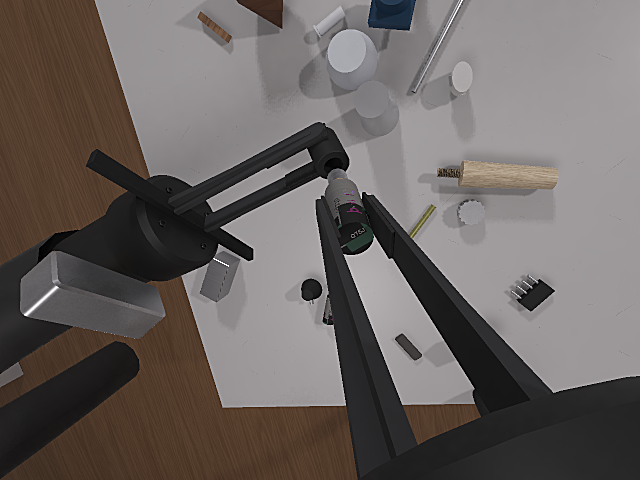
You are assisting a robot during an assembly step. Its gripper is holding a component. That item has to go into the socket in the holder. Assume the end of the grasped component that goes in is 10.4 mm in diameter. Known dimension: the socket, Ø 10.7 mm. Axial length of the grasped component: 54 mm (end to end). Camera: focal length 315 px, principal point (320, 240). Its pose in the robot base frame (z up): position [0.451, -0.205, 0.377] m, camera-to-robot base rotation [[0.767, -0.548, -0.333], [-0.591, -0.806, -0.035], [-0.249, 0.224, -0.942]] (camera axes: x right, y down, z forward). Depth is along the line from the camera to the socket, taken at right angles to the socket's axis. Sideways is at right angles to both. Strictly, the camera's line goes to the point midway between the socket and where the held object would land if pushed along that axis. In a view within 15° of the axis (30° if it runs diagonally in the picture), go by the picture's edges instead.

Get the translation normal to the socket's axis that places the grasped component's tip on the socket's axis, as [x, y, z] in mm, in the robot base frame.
[1.0, 0.3, 0.4]
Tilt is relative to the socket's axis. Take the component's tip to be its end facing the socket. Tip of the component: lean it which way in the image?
Left
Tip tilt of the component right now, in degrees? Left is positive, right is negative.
-5°
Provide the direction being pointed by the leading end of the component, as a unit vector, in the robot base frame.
[0.01, 0.50, -0.86]
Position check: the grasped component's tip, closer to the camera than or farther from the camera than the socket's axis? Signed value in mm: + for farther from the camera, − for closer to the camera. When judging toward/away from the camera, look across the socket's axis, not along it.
+0.7
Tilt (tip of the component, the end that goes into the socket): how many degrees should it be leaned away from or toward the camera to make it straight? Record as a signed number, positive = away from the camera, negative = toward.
-17°
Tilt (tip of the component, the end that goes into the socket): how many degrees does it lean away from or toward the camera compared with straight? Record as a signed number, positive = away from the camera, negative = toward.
17°
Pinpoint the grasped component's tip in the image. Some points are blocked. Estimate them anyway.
(337, 177)
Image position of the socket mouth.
(333, 166)
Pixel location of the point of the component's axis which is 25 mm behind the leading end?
(343, 201)
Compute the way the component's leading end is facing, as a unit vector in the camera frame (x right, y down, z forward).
[-0.07, -0.61, 0.79]
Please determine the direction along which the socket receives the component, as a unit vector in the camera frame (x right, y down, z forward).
[-0.27, -0.75, 0.61]
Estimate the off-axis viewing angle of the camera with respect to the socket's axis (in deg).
41
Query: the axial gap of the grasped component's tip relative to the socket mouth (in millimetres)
8.4
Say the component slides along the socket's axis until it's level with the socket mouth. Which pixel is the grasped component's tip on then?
(332, 167)
